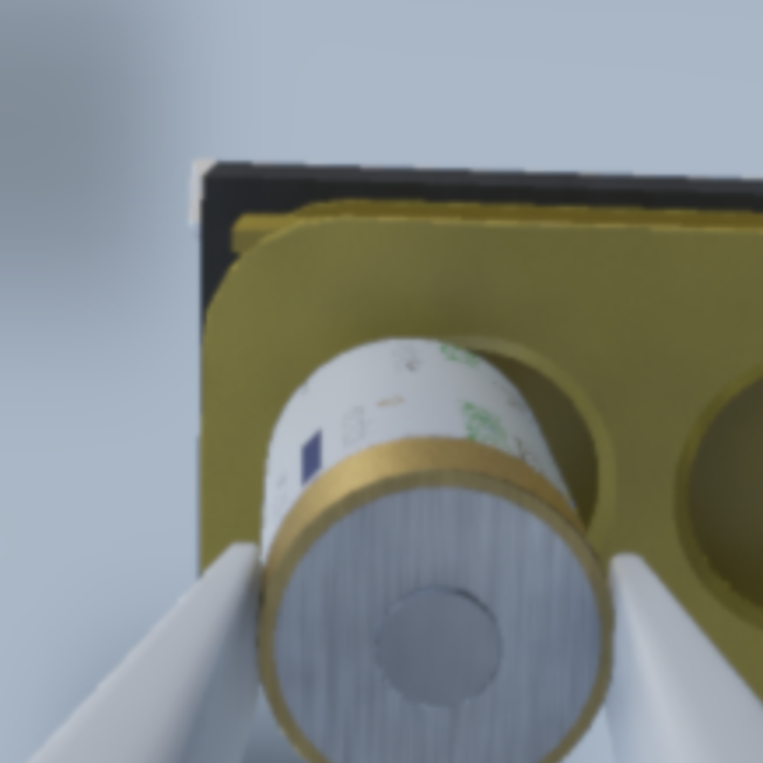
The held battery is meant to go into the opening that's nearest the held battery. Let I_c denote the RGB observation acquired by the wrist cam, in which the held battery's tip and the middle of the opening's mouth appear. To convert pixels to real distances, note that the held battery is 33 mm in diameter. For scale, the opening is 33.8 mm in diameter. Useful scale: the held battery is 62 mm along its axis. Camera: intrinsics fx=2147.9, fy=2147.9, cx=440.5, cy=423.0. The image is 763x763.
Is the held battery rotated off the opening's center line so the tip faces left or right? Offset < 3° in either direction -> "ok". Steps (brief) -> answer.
Tip at (406, 475)
50 mm back along its center line: (431, 607)
If it were straight, that would be at (395, 599)
The difference has a component of 35.6 px right
At about 10.44 px/mm, that's 35.6 / 10.44 = 3.4 mm
Its back end leans asin(3.4 / 50) = 4° that way, so its tip points left
Final answer: left
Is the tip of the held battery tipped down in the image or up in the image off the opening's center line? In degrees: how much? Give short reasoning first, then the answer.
Tip at (406, 475)
50 mm back along its center line: (431, 607)
If it were straight, that would be at (395, 599)
The difference has a component of 8.3 px down in the image
At about 10.02 px/mm, that's 8.3 / 10.02 = 0.8 mm
Its back end leans asin(0.8 / 50) = 1° that way, so its tip points up in the image
Final answer: 1° up
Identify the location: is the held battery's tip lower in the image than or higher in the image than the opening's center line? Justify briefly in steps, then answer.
Tip at (406, 475), opening at (465, 484)
Gap along the axis ≈ 12.7 mm
Pushed straight in, it lands at (409, 450)
Its miss has a component of 34.0 px up in the image
Scale that way ≈ 7.82 px/mm
Offset = 34.0 / 7.82 = 4.3 mm
Final answer: higher
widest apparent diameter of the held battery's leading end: 278 px
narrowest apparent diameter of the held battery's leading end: 267 px
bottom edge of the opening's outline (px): (464, 614)
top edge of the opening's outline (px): (465, 351)
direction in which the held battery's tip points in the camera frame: [-0.06, -0.23, 0.97]
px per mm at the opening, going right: 8.0
